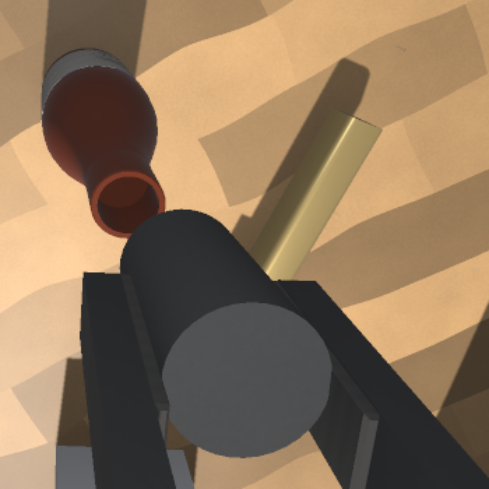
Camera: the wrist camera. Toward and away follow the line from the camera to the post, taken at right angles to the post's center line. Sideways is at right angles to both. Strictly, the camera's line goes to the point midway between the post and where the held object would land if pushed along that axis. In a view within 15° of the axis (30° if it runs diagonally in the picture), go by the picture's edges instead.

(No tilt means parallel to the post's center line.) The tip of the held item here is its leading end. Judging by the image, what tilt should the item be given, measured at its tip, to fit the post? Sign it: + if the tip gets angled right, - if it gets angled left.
3.4°
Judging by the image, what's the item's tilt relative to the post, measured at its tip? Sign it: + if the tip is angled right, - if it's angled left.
-3.4°
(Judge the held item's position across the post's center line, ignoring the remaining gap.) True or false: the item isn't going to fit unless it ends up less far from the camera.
True
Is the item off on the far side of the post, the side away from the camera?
Yes
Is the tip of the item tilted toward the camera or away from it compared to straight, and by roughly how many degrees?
Away from the camera, 2.5°
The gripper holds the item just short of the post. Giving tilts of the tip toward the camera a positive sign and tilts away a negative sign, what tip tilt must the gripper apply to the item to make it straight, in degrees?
+2.5°
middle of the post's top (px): (128, 205)
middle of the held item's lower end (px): (179, 265)
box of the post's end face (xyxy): [90, 170, 165, 239]
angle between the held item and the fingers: 4.1°
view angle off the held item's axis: 35.2°
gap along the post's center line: 17 mm
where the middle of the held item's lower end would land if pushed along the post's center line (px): (152, 206)
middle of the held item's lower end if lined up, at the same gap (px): (149, 263)
